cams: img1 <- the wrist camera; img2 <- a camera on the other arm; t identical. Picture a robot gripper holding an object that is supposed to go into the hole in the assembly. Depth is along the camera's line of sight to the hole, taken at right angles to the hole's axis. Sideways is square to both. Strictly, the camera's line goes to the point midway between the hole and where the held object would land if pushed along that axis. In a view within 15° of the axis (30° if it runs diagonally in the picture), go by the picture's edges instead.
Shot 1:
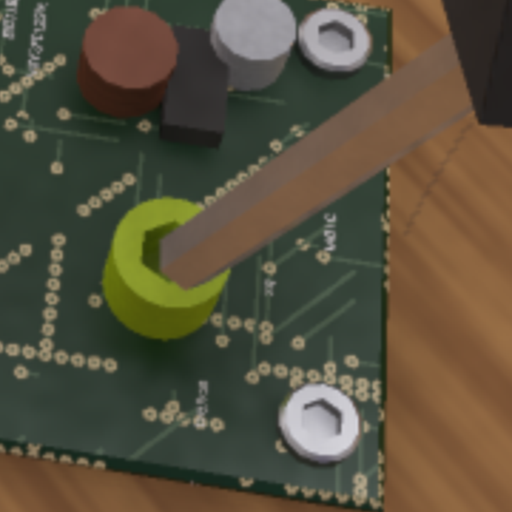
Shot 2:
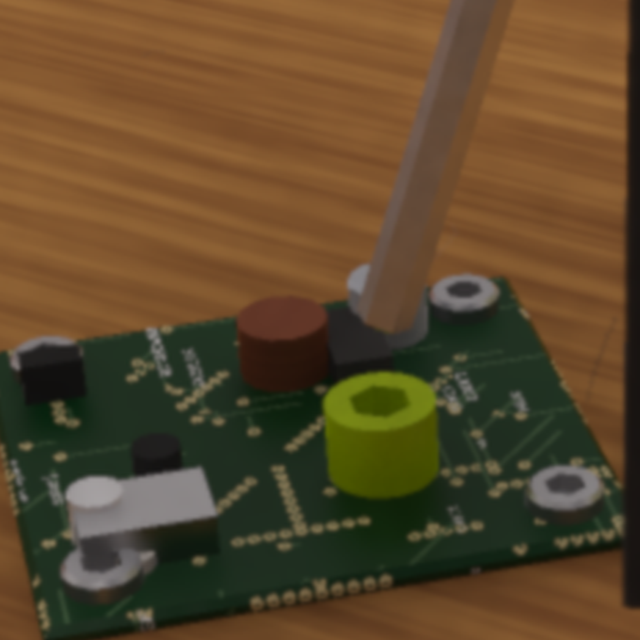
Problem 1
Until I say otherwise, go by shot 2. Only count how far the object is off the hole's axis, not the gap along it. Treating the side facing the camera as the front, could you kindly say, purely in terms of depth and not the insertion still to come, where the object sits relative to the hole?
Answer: In front of it
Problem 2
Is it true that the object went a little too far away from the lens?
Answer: No
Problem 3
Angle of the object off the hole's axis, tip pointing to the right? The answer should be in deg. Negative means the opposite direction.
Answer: -19
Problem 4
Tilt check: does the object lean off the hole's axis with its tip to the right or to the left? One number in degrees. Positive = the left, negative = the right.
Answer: 19
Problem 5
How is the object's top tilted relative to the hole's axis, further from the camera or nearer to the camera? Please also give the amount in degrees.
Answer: 3° further
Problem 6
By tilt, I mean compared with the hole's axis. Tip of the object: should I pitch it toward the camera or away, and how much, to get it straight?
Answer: Away, 3°
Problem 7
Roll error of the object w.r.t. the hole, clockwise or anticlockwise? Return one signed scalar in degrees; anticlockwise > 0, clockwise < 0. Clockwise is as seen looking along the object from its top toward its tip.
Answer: 5
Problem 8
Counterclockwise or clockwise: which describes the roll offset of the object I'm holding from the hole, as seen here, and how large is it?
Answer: Counterclockwise, 5°.
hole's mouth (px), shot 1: (172, 252)
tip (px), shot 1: (183, 261)
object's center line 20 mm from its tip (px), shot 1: (332, 160)
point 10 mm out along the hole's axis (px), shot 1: (193, 196)
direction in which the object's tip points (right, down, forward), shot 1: [-0.35, 0.45, 0.82]
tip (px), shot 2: (383, 321)
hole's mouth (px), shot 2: (379, 401)
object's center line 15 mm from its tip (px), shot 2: (435, 152)
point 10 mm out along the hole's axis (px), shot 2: (373, 295)
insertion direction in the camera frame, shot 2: [0.01, 0.85, 0.52]
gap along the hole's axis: 11 mm
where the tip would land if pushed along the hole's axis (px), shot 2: (389, 436)
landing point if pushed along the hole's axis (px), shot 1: (161, 318)
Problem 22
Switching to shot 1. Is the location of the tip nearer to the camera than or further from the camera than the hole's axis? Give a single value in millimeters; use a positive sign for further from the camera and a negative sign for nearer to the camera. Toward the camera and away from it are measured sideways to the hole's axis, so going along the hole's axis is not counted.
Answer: -6
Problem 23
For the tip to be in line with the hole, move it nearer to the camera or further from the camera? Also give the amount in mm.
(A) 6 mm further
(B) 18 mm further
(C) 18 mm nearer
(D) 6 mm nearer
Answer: A
